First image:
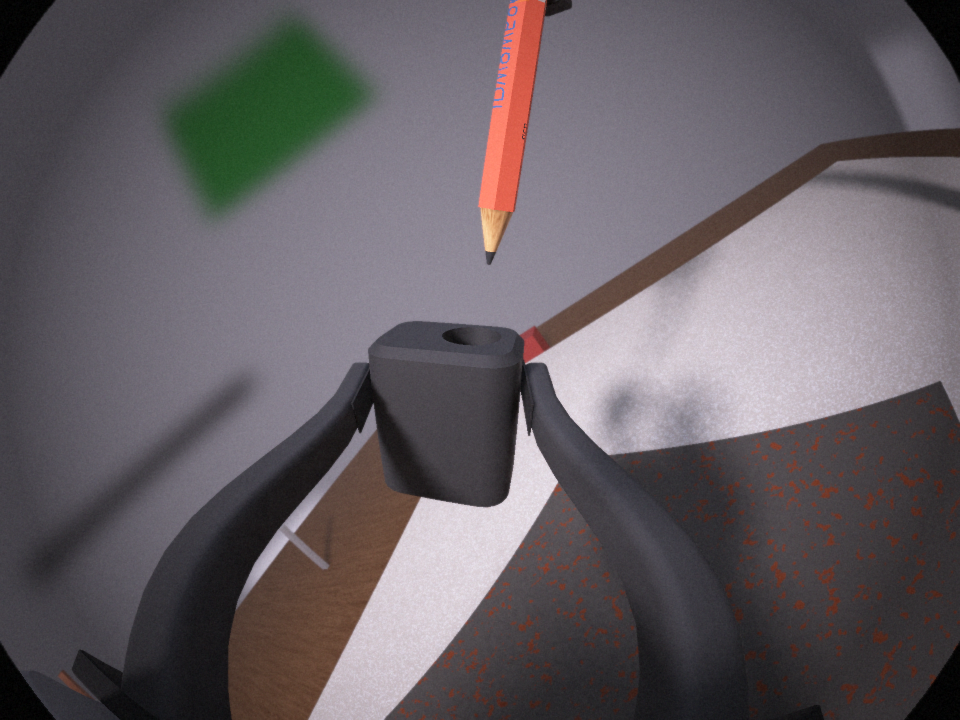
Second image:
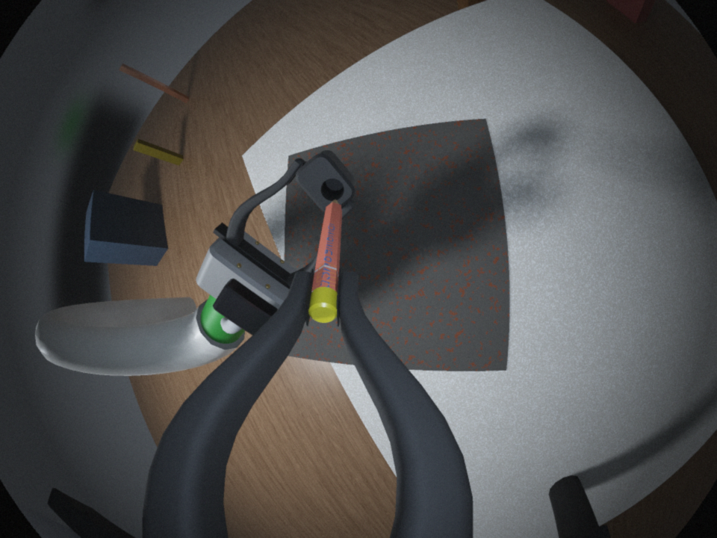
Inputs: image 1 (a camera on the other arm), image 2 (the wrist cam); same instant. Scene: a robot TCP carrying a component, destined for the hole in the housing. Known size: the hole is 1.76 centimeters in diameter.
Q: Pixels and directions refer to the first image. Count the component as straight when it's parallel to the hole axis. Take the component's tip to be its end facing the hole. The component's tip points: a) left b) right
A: a
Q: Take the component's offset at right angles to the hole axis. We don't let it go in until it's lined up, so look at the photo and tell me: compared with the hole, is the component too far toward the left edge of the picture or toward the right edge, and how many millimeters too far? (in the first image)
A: Toward the right edge, 4.3 mm
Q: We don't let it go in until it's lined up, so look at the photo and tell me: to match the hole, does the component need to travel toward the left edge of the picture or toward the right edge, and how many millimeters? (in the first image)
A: Toward the left edge, 4.3 mm
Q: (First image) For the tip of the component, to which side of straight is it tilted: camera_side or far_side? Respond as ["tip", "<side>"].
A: ["tip", "far_side"]
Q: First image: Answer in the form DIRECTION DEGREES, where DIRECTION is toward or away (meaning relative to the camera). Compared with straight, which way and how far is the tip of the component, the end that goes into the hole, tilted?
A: away 6.6
